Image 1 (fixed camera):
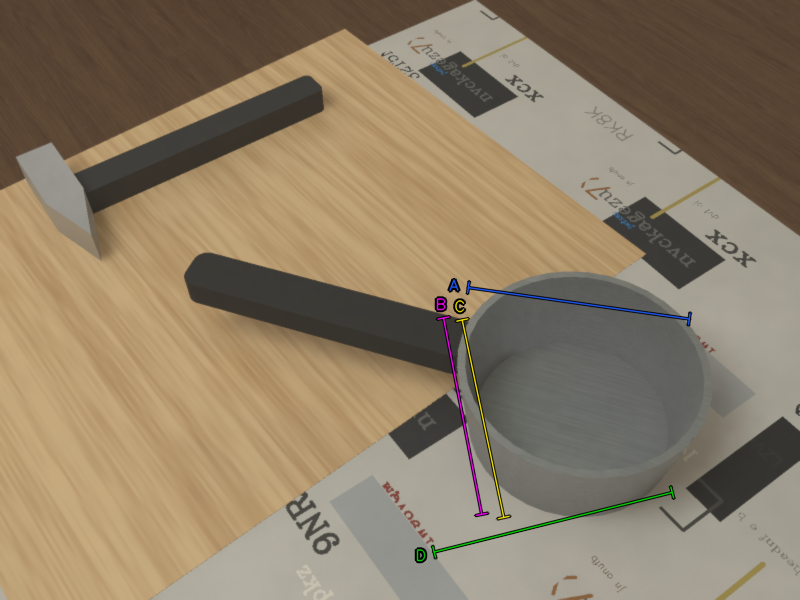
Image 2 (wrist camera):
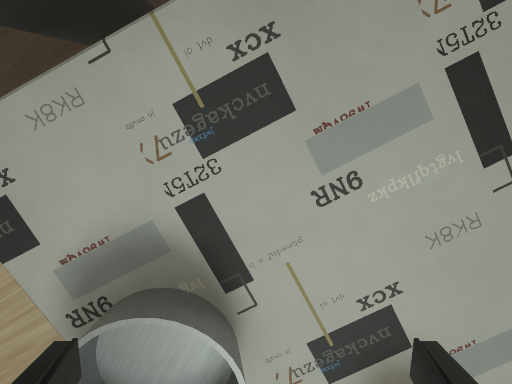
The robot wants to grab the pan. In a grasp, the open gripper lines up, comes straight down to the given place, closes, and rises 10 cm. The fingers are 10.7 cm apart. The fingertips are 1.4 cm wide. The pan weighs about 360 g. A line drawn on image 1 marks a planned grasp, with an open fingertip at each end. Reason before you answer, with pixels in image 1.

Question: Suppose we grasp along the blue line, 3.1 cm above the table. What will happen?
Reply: Open fingertips: [468, 287] and [689, 319]
Way in: clear.
The fingers overlap it by 1.6 cm from their tips.
They meet a corner or a slope.
That's too steep for friction to hold.
Answer: It slips out as the fingers close.
